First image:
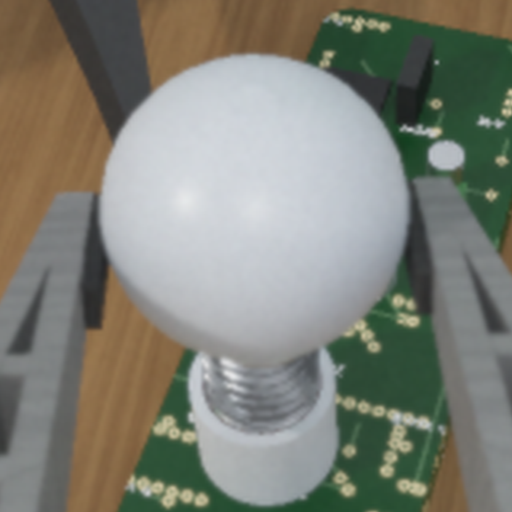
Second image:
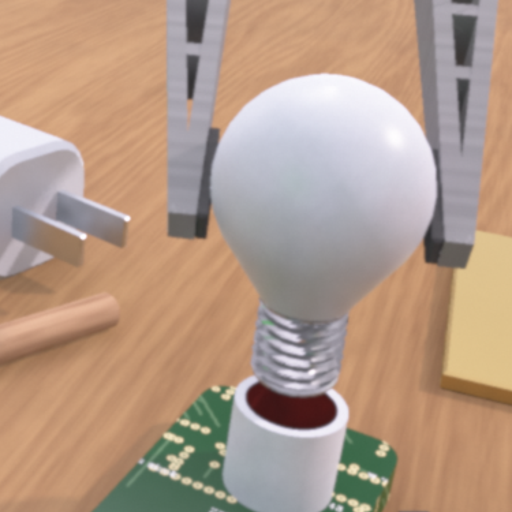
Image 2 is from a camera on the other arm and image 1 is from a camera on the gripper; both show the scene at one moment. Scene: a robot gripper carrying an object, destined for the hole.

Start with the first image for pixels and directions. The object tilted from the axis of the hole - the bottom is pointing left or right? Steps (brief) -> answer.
Bottom at [261, 386]
30 mm back along its center line: [254, 190]
If it were straight, that would be at [243, 207]
The difference has a component of 12.7 px right
At about 11.55 px/mm, that's 12.7 / 11.55 = 1.1 mm
Its upper end leans asin(1.1 / 30) = 2° that way, so its bottom points left
Answer: Left
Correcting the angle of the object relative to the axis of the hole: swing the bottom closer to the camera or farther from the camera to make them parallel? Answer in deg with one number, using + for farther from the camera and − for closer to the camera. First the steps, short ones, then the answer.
Bottom at [261, 386]
30 mm back along its center line: [254, 190]
If it were straight, that would be at [243, 207]
The difference has a component of 16.6 px farther from the camera
At about 9.2 px/mm, that's 16.6 / 9.2 = 1.8 mm
Its upper end leans asin(1.8 / 30) = 3° that way, so its bottom points closer to the camera
Answer: 3
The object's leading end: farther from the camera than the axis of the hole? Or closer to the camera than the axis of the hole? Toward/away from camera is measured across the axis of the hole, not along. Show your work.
The first image: bottom at [261, 386], hole at [261, 380]
The second image: bottom at [294, 372], hole at [291, 403]
Let g be the gap along the axis, d the offset away from the first image's camera, and s the offset to the right in the first image
s ≈ -0.1 mm
In the first image it looks -0.5 mm out along the axis: 0.51 g + 0.86 d = -0.5
In the second image it looks 4.1 mm out along the axis: 0.85 g - 0.53 d - 0.08 s = 4.1
Solving: g = 3.2 mm, d = -2.5 mm
Answer: Closer
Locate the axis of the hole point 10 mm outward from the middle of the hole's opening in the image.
[256, 328]
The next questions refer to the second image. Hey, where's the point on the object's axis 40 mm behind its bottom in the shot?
[334, 90]
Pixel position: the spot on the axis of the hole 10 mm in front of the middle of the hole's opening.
[303, 338]
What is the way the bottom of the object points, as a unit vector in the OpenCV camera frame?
[-0.04, 0.89, 0.45]
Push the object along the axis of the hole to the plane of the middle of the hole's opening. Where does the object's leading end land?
[290, 392]
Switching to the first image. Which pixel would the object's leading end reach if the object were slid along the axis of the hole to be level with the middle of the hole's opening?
[263, 402]
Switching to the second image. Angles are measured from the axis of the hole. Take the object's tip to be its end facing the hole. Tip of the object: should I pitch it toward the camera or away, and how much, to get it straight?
Toward, 4°
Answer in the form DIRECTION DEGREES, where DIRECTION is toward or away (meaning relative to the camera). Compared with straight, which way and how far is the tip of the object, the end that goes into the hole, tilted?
away 4
